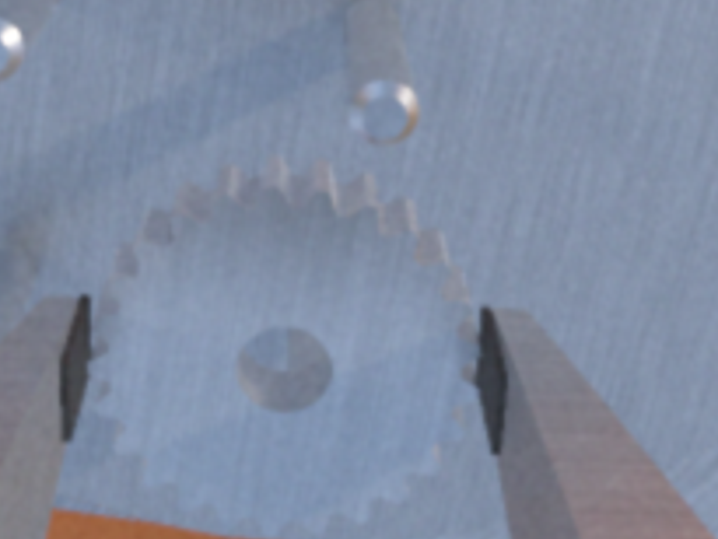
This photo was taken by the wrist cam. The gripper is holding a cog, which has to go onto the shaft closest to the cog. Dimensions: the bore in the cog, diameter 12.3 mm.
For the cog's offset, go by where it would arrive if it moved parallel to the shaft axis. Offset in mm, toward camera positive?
-7.2 mm
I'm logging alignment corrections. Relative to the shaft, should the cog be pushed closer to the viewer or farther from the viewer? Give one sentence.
It should be pushed closer to the viewer.
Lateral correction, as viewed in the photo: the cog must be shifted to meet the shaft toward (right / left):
Right
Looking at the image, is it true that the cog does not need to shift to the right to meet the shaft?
No
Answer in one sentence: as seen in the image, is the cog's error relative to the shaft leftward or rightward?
Its error is leftward.
